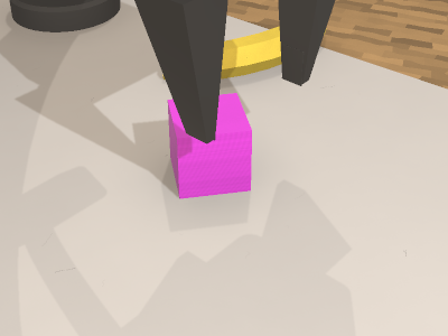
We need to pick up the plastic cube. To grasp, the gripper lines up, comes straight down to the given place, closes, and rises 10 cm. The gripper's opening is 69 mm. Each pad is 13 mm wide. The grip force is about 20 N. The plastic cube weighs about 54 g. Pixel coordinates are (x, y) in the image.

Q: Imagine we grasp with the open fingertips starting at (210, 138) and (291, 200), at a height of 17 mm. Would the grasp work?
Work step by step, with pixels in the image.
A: Way in: a finger hits the plastic cube at (218, 100).
Answer: No
